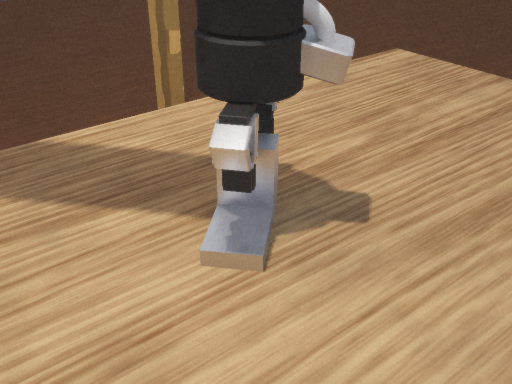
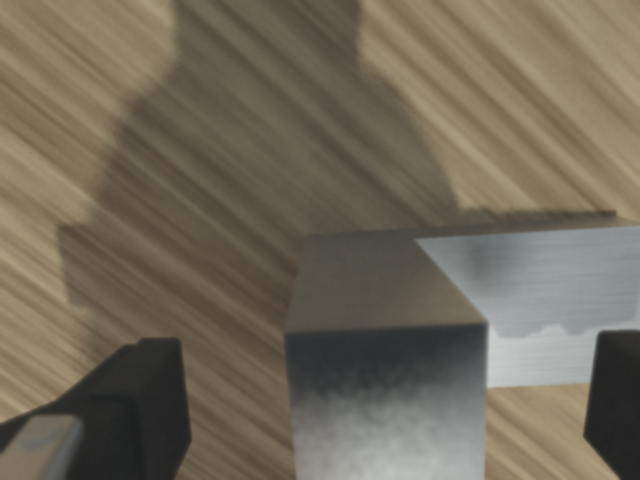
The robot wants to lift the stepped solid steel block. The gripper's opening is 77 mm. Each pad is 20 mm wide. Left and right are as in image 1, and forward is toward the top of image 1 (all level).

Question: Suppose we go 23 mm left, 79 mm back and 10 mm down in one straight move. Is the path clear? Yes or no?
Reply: No
